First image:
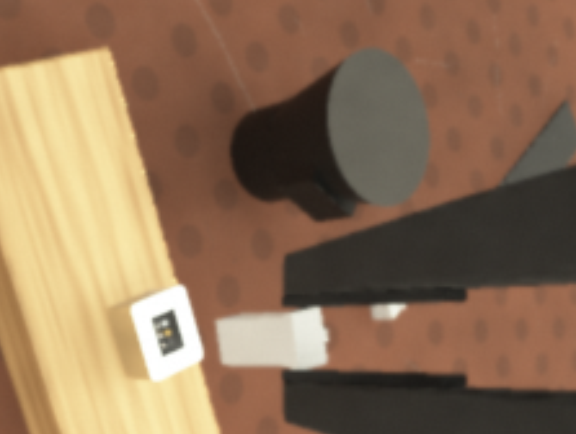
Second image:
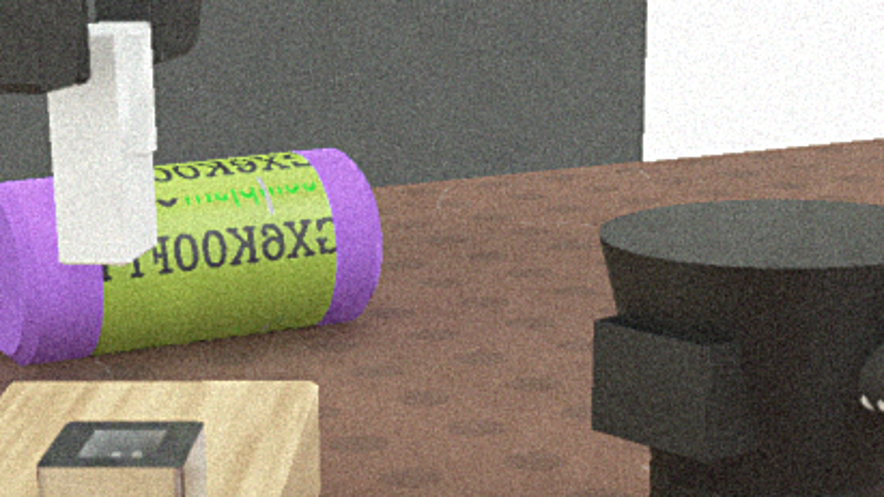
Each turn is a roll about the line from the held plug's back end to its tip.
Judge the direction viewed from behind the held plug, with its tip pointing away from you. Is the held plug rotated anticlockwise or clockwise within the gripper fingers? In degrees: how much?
11° anticlockwise

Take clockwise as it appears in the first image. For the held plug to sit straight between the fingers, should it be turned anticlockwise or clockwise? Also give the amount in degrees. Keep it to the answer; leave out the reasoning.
11° clockwise
